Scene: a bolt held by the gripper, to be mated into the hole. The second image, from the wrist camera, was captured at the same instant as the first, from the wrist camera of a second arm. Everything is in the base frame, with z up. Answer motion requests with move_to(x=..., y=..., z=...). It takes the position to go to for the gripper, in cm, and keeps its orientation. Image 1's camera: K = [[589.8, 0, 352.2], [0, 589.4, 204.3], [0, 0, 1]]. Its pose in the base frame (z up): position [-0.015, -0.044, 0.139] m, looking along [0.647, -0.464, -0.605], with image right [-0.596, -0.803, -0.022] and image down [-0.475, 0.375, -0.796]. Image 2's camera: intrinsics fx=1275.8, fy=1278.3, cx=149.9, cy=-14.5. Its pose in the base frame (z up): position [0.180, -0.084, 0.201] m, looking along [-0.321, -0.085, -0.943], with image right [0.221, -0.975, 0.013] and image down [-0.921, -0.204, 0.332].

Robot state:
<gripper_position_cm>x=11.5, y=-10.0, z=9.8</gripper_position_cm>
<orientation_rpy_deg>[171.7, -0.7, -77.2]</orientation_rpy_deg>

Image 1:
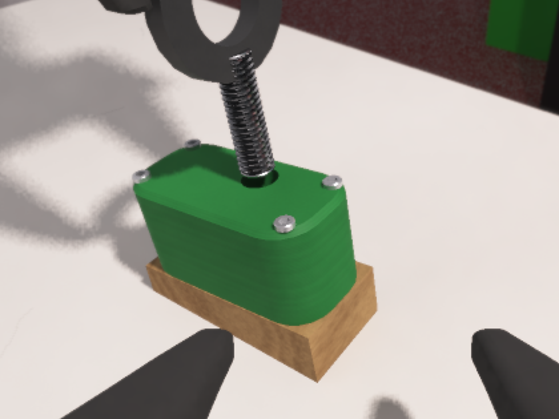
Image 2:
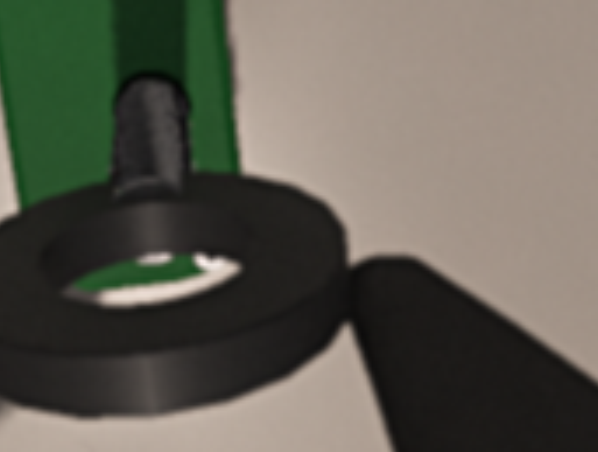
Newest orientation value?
[171.7, -0.7, -77.2]
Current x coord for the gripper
11.5 cm
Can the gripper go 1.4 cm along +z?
move_to(x=11.5, y=-10.0, z=11.2)
